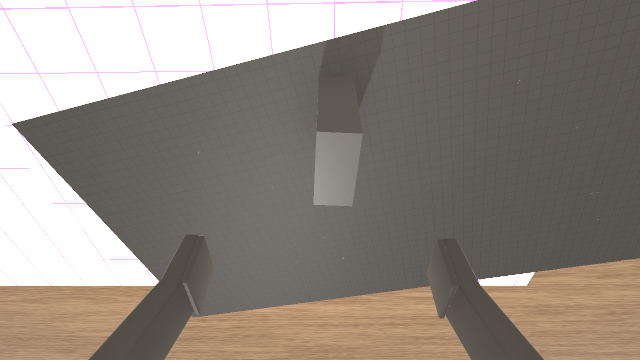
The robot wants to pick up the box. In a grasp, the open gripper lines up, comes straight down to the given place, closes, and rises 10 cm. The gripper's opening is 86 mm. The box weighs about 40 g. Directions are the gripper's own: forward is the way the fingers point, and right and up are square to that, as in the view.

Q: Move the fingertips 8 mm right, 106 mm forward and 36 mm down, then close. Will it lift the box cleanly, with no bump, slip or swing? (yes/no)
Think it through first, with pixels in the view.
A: Open fingertips: [271, 165] and [395, 167]
Their height above the table: 82 mm
Way in: clear.
The fingers overlap it by 6 mm from their tips.
Width at the pads: 28 mm
Once gripped, the pads press on it head-on.
Weight: about 40 g
Center of mass: [334, 137], 1 mm horizontally from the middle of where it's gripped
The pads can hold that.
Answer: yes

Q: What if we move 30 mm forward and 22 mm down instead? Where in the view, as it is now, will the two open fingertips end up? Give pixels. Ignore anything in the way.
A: [234, 233] and [407, 236]

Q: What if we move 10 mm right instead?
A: [234, 252] and [456, 256]

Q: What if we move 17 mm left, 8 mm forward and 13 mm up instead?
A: [164, 213] and [389, 216]

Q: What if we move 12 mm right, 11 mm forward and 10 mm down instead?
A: [248, 247] and [449, 250]

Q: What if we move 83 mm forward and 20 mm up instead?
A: [242, 106] and [402, 108]

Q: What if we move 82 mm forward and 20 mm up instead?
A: [242, 107] and [402, 109]

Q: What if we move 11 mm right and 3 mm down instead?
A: [238, 257] and [457, 260]

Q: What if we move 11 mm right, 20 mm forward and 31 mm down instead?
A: [255, 261] and [431, 264]
